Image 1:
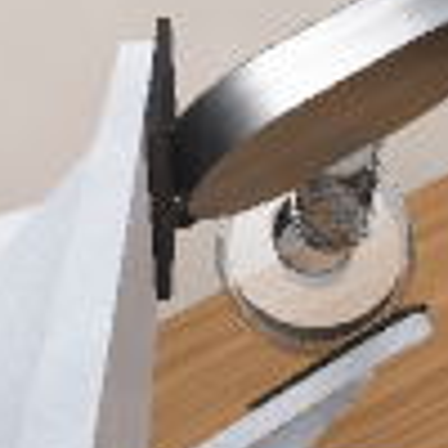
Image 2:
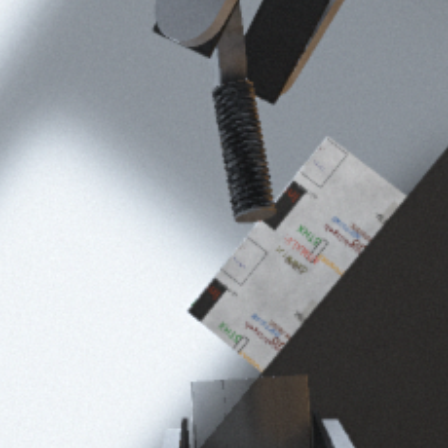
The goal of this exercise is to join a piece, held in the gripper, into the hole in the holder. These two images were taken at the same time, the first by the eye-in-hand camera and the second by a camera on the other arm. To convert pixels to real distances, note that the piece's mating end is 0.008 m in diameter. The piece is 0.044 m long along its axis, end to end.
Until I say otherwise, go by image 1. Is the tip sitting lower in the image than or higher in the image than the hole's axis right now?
lower

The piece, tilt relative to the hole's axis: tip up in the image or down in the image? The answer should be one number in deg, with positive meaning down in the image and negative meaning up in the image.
7

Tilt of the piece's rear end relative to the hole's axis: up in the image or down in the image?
up

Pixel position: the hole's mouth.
(314, 230)

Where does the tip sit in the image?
(331, 214)

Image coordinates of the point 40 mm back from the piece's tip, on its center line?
(338, 64)

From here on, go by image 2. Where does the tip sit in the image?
(255, 216)

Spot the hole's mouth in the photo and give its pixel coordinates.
(248, 378)

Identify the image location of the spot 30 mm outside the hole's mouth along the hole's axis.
(237, 210)

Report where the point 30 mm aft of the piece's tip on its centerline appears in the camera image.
(227, 60)

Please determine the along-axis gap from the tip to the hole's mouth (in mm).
28.8 mm

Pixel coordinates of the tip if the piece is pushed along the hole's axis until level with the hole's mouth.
(265, 377)

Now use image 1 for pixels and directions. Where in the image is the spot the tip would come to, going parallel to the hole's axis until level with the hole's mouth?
(329, 254)
